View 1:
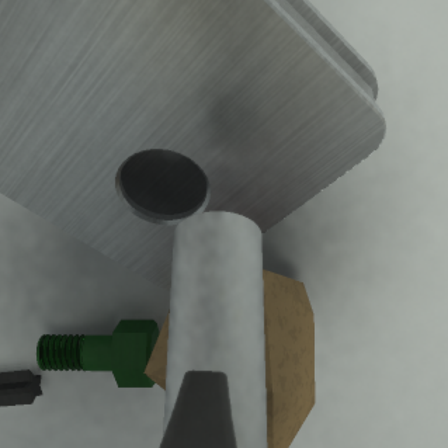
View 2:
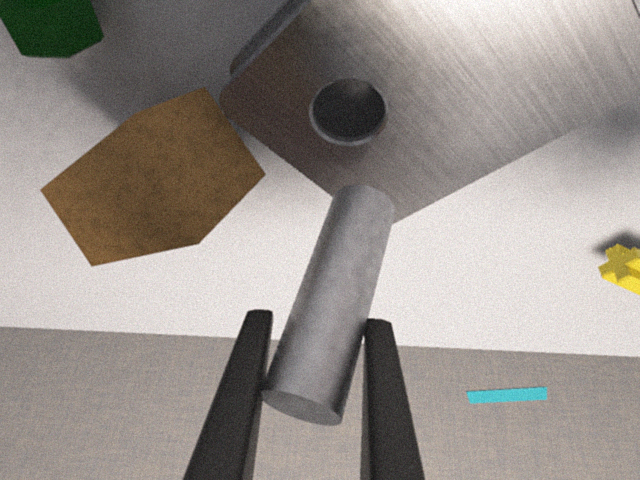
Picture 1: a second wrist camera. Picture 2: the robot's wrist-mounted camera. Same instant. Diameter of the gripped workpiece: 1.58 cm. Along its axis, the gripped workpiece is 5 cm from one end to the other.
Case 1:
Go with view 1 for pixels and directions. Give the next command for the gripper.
Swing the gripped workpiece's rear end 5° to the left and 12° nearer to the camera, pivoting on its tip. Shift the gripped workpiece 12 mm to the left and 7 mm further from the camera. Then slide it straight in.
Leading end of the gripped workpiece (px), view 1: (217, 237)
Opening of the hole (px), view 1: (162, 189)
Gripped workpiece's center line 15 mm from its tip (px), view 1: (216, 312)
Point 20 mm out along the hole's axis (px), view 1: (149, 258)
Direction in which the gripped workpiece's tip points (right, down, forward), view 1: [0.02, -0.90, 0.44]
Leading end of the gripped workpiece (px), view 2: (363, 207)
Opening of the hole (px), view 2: (348, 114)
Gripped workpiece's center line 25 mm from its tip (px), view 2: (336, 292)
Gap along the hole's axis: 20 mm
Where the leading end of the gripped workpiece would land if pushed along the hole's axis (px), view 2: (363, 155)
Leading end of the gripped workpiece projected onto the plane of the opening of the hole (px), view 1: (223, 169)
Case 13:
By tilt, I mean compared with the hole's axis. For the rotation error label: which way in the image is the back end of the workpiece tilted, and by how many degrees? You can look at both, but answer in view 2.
Left, 13°
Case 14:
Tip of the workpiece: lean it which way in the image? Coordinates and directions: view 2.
Left
